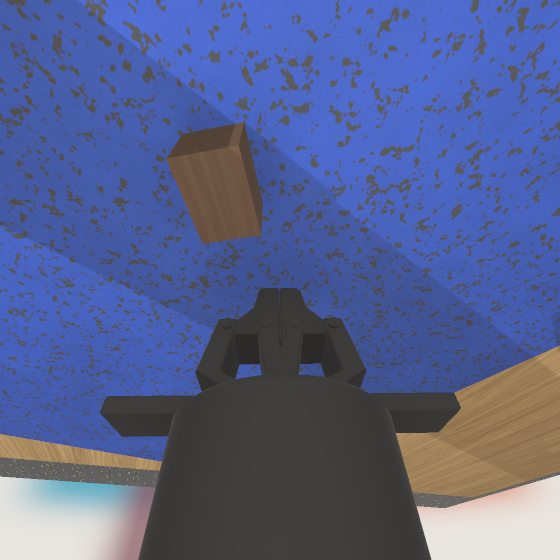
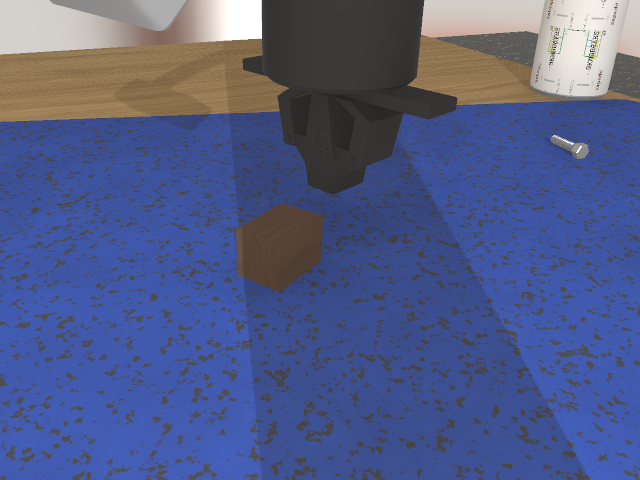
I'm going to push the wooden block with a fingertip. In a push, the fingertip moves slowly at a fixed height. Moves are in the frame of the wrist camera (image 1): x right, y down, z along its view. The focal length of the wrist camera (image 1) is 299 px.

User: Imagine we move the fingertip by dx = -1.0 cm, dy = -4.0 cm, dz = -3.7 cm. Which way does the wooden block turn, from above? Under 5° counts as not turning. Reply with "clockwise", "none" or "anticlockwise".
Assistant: anticlockwise

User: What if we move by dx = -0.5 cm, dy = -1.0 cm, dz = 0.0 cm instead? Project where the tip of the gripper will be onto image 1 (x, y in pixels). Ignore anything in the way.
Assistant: (269, 285)

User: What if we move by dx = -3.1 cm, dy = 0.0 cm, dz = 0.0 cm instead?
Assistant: (213, 306)

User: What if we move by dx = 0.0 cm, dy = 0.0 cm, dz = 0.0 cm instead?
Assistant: (280, 306)

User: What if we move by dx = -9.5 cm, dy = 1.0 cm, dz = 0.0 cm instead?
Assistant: (78, 327)

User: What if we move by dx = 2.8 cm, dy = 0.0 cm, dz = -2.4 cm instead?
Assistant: (350, 311)
